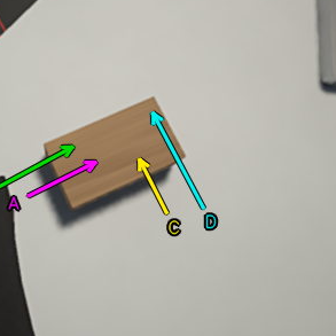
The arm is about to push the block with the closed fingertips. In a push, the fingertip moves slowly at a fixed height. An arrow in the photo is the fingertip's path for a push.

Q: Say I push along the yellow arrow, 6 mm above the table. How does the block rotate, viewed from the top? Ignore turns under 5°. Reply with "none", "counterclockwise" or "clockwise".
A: counterclockwise
